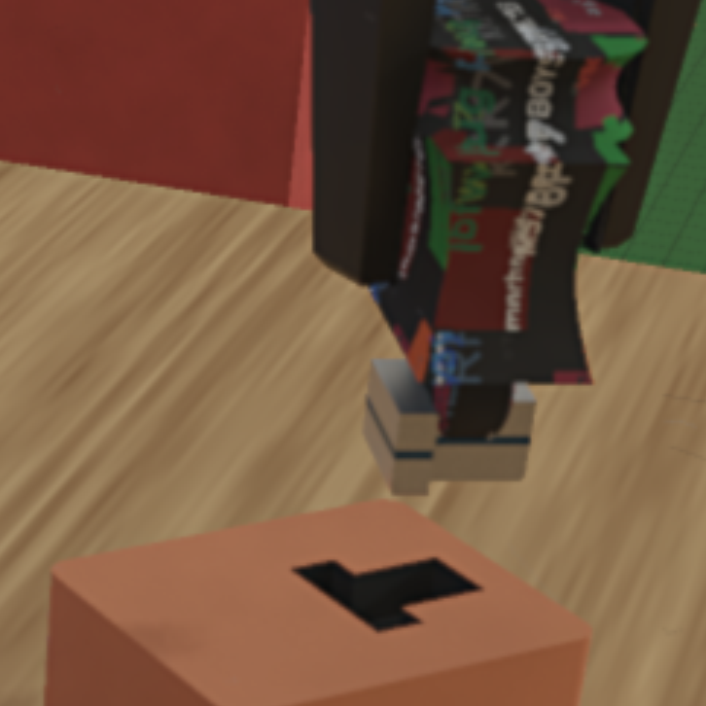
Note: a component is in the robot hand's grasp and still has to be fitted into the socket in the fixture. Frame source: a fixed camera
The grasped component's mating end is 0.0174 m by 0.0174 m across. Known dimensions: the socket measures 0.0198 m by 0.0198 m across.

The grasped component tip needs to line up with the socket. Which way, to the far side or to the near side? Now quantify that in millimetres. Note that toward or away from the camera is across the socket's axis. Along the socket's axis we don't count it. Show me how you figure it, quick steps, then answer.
Leading end at [445, 468], socket at [397, 586]
Gap along the axis ≈ 18.8 mm
Pushed straight in, it lands at [426, 609]
Its miss has a component of 19.2 px to the near side
Scale that way ≈ 3.41 px/mm
Offset = 19.2 / 3.41 = 5.6 mm
Answer: 5.6 mm to the far side
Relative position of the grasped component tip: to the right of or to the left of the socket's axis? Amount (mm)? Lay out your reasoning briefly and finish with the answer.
Leading end at [445, 468], socket at [397, 586]
Gap along the axis ≈ 18.8 mm
Pushed straight in, it lands at [426, 609]
Its miss has a component of 31.7 px right
Scale that way ≈ 8.03 px/mm
Offset = 31.7 / 8.03 = 3.9 mm
Answer: 3.9 mm right
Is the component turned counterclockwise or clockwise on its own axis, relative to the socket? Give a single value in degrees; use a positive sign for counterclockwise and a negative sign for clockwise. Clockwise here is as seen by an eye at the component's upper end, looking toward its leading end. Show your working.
Across its leading end, its midline runs from [378, 467] to [512, 468]
Matched to the socket, that would run from [389, 478] to [500, 457]
So it's rolled about 24° clockwise
Answer: -24
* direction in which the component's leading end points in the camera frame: [-0.05, 0.83, 0.55]
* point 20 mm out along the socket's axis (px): [416, 437]
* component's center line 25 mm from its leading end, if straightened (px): [473, 266]
